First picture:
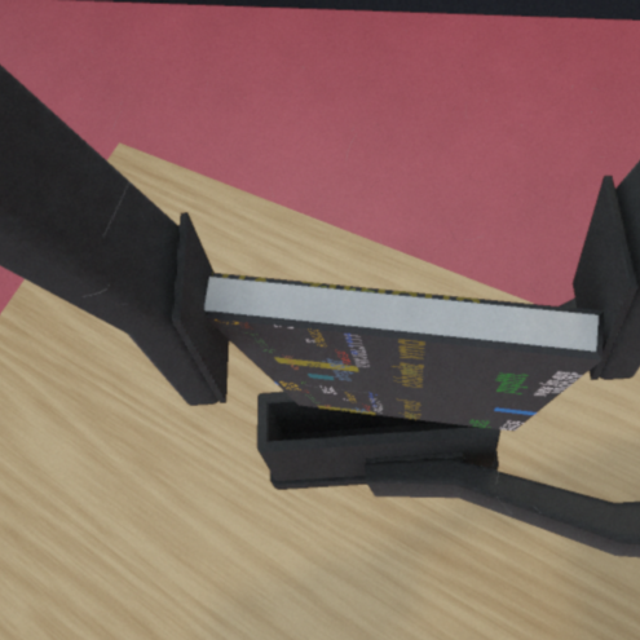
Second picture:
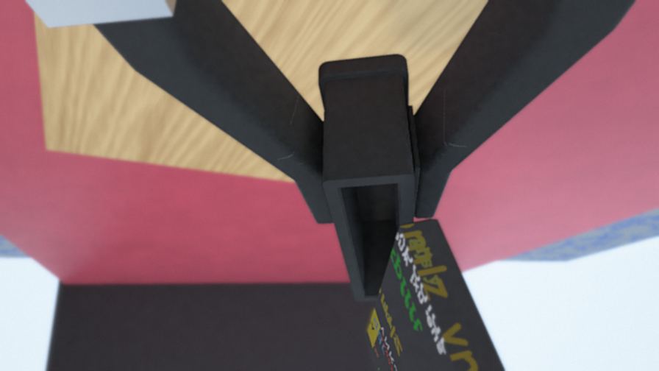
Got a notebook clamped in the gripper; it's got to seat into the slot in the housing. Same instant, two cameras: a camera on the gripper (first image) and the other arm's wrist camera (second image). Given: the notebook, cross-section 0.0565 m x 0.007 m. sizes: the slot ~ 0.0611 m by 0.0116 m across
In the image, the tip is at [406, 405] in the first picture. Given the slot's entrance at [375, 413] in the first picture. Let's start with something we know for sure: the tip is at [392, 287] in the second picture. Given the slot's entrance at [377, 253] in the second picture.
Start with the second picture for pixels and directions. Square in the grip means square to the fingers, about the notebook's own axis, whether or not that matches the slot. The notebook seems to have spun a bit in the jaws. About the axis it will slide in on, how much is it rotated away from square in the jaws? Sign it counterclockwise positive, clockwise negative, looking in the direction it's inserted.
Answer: -10.3°
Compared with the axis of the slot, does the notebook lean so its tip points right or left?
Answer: left
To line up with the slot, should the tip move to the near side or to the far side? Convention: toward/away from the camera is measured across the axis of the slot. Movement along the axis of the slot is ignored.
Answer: far side
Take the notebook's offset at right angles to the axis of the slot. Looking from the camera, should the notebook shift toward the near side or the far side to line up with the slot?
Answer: Far side
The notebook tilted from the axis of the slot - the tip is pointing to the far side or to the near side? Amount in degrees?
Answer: far side, 0.2°
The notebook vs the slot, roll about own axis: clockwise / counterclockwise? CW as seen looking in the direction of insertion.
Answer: clockwise
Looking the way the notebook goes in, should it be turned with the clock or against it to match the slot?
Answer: Against it
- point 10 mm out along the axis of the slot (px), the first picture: [373, 400]
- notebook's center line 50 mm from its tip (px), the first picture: [403, 374]
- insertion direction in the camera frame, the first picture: [0.13, 0.46, 0.88]
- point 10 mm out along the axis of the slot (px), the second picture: [380, 291]
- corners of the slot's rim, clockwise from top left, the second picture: [340, 188], [397, 184], [402, 295], [364, 297]
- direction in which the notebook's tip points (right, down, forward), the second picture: [-0.24, -0.78, 0.57]
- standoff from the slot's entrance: 13 mm
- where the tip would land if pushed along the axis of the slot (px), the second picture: [388, 236]
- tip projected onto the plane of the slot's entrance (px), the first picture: [407, 421]
